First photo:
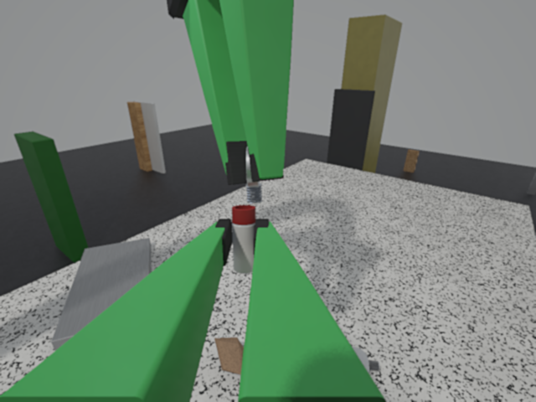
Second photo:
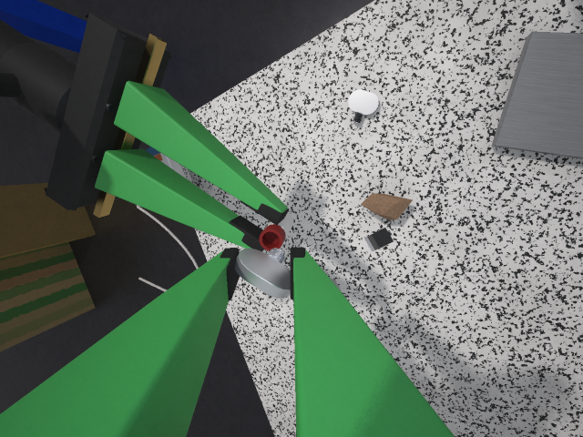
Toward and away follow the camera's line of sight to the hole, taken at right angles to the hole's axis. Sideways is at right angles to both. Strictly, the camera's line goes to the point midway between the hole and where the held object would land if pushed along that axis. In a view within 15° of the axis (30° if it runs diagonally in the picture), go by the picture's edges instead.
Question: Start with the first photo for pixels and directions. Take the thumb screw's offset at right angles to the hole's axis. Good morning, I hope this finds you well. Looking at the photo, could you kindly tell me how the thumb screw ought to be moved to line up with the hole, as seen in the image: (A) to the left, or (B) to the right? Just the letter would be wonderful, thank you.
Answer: A
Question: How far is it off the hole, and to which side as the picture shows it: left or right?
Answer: 6.4 mm to the right
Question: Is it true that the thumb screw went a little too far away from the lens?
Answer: Yes
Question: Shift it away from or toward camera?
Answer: Toward
